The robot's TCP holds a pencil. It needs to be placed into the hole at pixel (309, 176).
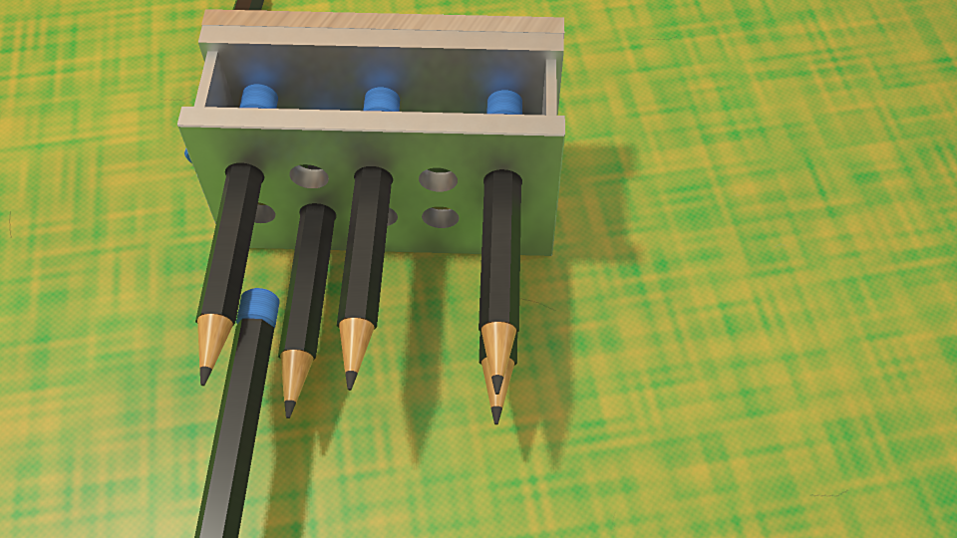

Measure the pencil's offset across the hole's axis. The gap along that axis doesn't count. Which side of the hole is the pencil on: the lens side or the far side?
the far side
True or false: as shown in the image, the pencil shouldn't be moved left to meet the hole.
True
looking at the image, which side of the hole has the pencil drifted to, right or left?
left
